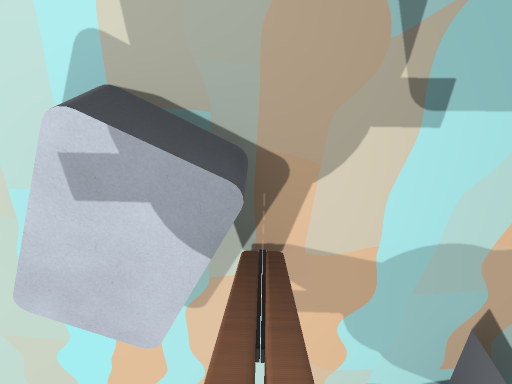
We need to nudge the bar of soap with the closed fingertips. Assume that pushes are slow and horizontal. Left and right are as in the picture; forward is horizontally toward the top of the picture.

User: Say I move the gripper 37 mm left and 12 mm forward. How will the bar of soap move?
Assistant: It slides along with almost no turn.

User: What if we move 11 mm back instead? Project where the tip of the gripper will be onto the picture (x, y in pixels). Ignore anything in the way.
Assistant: (262, 278)

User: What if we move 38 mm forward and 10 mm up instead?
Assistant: (263, 184)

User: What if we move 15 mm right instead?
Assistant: (302, 258)
